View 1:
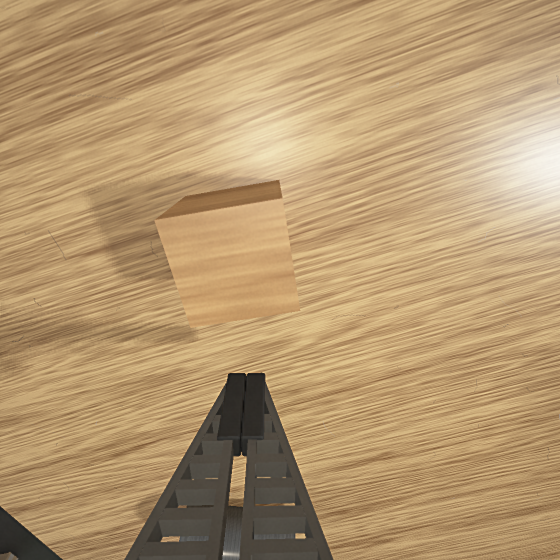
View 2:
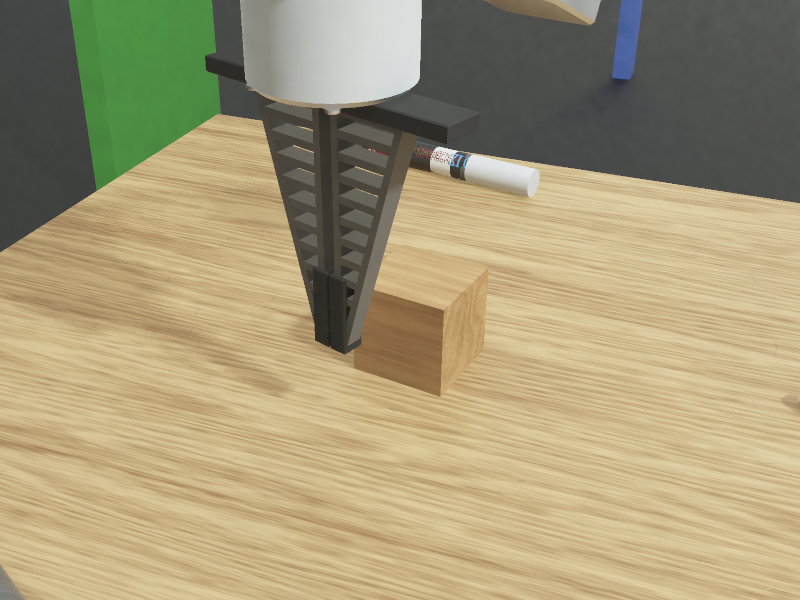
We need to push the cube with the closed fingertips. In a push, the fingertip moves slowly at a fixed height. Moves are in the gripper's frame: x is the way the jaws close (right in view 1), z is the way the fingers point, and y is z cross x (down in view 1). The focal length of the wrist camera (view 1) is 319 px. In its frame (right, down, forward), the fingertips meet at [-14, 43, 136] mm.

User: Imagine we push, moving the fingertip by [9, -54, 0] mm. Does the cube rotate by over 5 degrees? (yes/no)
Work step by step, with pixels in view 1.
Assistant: The push goes from [246, 381] to [266, 264].
In view 1, it goes mostly up.
The center of mass is at [238, 248]. Projected to the push's height, it's at [234, 263].
The push's line passes right of the center of mass.
Pushing up, right of the center of mass, turns it counterclockwise.
Answer: yes
